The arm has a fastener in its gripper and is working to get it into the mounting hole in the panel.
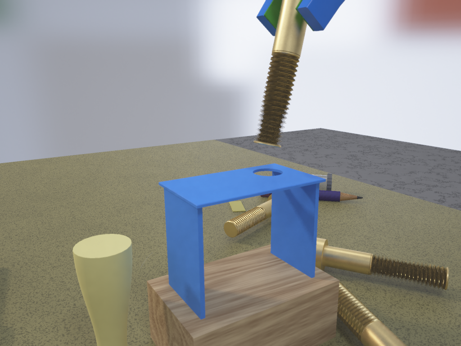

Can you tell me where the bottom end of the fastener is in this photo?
(267, 145)
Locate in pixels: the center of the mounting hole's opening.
(267, 172)
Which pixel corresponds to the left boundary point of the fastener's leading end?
(254, 142)
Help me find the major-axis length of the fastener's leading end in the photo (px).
26
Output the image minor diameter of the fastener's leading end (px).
1
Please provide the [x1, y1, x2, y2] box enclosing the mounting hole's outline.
[252, 168, 282, 176]
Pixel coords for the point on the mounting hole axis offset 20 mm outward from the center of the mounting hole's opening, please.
(268, 143)
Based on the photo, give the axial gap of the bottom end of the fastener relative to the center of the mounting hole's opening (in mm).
19.3
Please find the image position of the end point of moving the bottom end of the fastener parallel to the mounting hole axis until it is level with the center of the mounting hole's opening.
(266, 172)
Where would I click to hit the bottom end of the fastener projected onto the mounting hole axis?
(268, 145)
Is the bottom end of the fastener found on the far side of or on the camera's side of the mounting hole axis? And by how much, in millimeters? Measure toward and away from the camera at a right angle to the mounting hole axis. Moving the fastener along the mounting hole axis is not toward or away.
Unclear from this view: somewhere between 4.0 mm to the camera's side and 8.0 mm to the far side. A closer look or another angle would help.
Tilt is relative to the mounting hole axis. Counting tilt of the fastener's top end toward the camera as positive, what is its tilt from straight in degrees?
-9°
